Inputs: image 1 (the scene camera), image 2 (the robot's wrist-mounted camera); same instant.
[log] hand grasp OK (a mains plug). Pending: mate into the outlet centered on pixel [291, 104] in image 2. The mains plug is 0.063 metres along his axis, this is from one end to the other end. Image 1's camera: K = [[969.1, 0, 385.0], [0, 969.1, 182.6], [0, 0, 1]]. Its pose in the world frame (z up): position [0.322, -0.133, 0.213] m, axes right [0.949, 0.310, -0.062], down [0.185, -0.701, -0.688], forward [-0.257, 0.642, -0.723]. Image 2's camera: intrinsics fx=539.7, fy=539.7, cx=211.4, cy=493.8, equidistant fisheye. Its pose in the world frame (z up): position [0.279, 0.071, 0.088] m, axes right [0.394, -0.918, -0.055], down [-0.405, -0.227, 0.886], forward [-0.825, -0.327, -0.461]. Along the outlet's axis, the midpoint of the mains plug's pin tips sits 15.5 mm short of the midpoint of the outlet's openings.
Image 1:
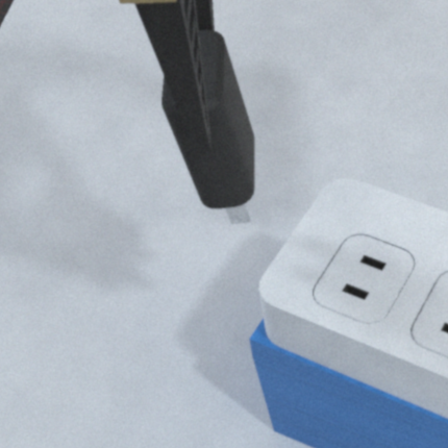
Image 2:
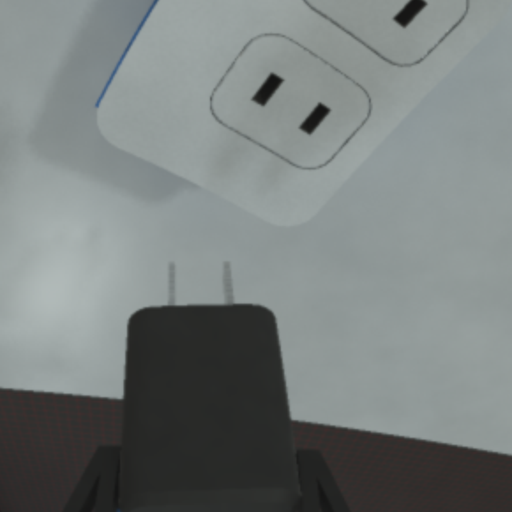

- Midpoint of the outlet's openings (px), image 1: (364, 277)
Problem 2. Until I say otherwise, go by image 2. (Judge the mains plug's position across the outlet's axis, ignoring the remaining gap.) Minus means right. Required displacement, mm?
-23.4 mm
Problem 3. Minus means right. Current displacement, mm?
23.4 mm
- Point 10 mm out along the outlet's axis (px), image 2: (296, 118)
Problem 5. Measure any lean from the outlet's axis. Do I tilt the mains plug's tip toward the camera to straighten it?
No.
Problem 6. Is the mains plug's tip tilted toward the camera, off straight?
Yes.
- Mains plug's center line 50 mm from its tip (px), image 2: (207, 452)
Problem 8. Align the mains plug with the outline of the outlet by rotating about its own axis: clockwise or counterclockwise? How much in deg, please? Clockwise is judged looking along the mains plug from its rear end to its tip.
Clockwise, 29.9°
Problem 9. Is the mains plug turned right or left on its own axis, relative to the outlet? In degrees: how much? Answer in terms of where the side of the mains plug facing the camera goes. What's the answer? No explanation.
Left, 29.9°
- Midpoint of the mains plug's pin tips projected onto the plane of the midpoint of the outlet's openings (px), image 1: (247, 236)
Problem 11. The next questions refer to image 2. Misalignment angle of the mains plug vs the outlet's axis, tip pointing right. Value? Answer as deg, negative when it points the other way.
-3.0
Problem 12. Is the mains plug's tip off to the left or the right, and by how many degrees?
The left, 3.0°
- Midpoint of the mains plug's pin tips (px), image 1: (242, 205)
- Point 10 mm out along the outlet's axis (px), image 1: (364, 258)
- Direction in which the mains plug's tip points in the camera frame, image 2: [-0.04, -0.91, 0.42]
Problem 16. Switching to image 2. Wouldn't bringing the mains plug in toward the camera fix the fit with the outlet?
Yes
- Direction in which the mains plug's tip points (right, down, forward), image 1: [0.10, 0.61, 0.79]
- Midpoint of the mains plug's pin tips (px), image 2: (199, 270)
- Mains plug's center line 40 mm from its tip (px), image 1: (212, 123)
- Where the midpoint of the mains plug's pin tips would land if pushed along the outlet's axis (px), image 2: (201, 236)
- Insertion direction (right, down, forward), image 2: [0.02, -0.86, 0.51]
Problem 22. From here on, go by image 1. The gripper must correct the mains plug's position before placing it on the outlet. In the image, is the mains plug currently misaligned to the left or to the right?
To the left
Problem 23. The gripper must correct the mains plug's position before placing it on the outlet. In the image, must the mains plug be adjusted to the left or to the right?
To the right
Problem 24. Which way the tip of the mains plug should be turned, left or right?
It should be turned to the left.
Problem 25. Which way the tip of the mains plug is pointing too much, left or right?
It points too much to the right.
